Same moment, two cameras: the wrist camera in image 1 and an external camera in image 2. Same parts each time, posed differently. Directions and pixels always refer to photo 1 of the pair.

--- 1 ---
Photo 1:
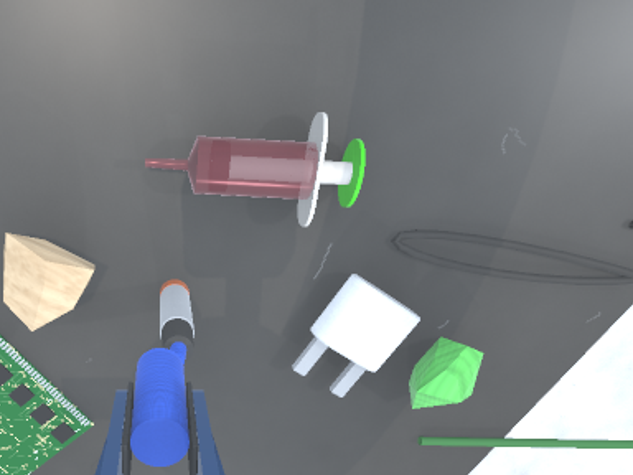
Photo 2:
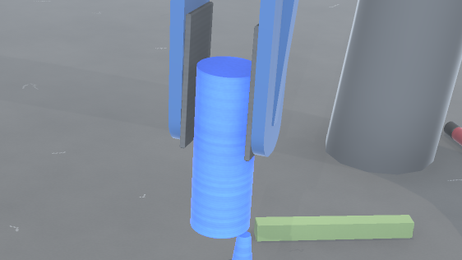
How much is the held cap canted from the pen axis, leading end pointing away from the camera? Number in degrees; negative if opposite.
-1

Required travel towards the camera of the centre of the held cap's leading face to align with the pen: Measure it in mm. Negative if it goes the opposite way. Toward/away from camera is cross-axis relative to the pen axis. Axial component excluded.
1

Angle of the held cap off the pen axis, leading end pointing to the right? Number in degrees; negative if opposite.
0
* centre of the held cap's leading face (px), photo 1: (160,368)
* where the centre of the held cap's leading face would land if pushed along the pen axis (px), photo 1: (160,366)

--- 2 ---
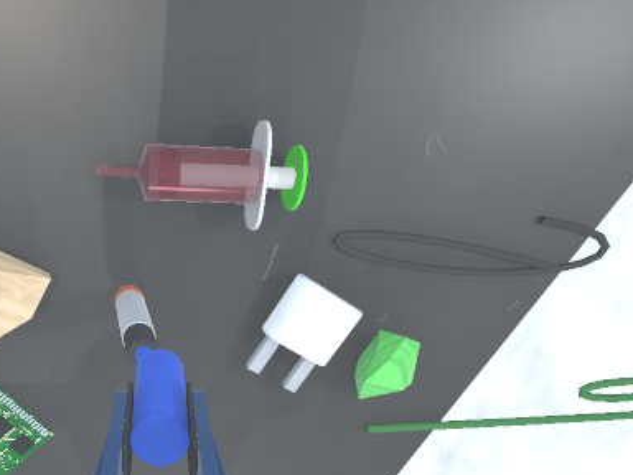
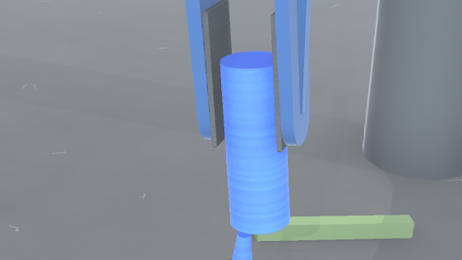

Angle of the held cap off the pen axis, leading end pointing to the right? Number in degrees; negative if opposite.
7
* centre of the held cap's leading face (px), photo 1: (159,370)
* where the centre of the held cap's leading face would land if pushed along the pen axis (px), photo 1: (158,364)

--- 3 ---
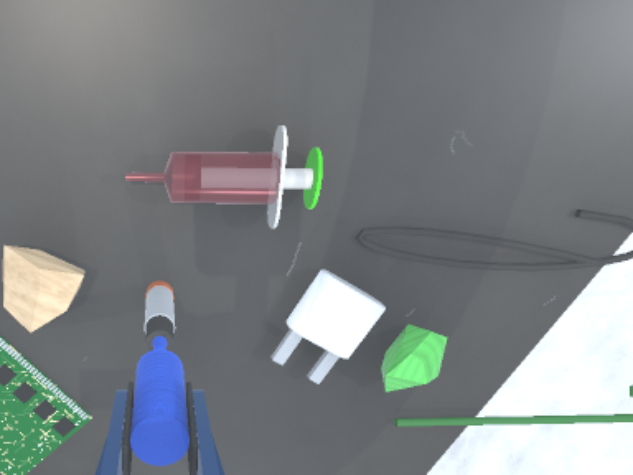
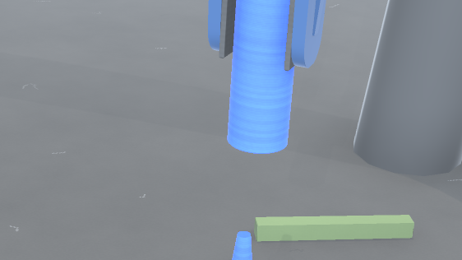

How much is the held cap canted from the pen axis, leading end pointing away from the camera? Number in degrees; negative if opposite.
0

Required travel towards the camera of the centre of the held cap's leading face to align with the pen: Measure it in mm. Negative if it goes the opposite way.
-5

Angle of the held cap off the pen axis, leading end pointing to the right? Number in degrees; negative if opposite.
0
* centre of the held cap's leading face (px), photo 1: (159,370)
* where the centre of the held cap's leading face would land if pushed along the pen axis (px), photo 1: (159,341)

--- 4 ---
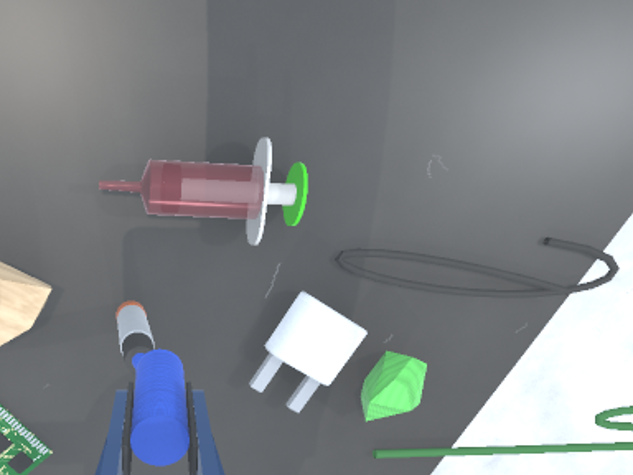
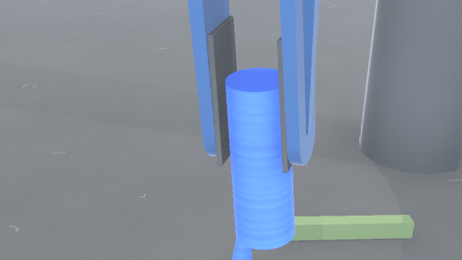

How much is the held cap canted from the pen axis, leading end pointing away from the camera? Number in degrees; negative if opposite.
-3

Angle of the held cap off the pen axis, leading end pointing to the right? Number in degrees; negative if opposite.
7
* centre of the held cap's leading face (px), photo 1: (159,370)
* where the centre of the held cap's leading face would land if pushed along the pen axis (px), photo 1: (159,369)

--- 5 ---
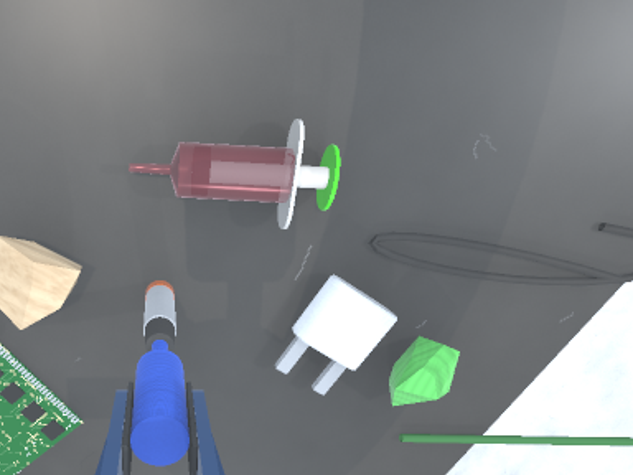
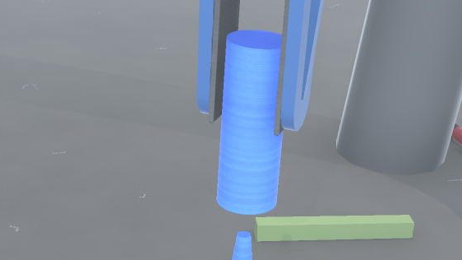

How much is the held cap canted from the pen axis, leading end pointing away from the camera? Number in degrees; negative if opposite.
0

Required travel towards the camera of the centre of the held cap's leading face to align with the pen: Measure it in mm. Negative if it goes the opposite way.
0

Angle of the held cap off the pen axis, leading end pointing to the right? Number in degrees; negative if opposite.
0
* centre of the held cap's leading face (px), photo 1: (159,370)
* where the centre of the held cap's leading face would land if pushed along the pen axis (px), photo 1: (159,358)
